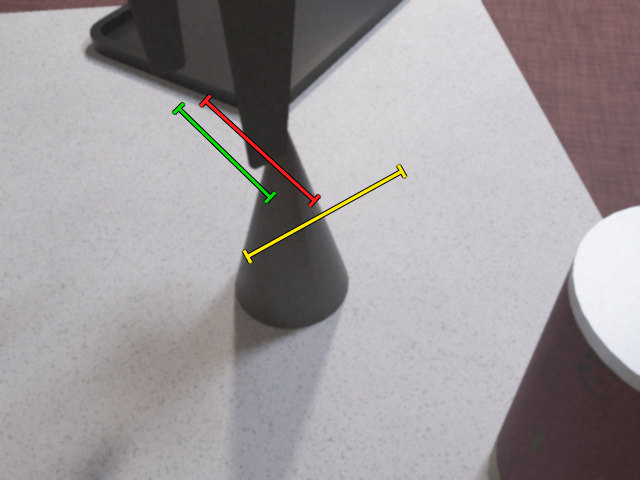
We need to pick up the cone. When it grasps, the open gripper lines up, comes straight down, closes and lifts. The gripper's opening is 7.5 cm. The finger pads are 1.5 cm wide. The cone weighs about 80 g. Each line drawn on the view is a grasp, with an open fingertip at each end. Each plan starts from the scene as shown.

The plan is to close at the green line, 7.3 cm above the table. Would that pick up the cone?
No

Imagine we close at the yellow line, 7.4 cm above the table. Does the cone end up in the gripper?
No
